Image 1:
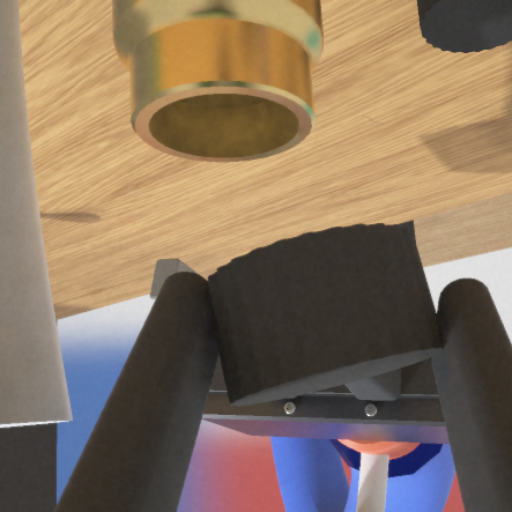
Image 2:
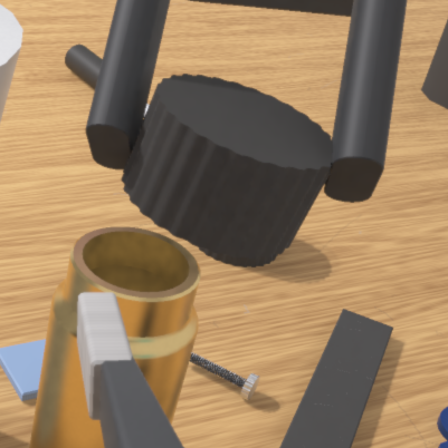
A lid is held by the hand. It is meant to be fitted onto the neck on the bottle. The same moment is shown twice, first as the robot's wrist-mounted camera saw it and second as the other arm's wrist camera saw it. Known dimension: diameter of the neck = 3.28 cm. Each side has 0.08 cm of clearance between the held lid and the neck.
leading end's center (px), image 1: (310, 264)
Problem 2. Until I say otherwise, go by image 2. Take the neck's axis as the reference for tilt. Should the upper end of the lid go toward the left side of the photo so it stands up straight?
Yes
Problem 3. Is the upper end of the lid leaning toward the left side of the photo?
No
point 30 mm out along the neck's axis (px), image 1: (233, 291)
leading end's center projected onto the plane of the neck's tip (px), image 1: (301, 142)
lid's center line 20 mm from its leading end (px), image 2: (243, 125)
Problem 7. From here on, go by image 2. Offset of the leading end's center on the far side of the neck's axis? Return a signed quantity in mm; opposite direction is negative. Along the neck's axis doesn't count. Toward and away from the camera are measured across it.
-9.2
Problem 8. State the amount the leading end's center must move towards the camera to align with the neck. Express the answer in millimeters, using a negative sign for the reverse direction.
-9.2
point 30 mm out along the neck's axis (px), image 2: (158, 153)
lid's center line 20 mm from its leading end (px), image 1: (336, 368)
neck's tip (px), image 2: (135, 260)
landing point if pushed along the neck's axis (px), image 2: (183, 292)
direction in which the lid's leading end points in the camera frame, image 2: [-0.26, 0.79, 0.56]
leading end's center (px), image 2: (206, 204)
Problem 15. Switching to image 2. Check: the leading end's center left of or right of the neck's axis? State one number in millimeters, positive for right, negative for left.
13.0
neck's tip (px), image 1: (225, 129)
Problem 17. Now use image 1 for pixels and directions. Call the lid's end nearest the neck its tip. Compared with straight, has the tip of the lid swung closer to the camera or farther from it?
farther
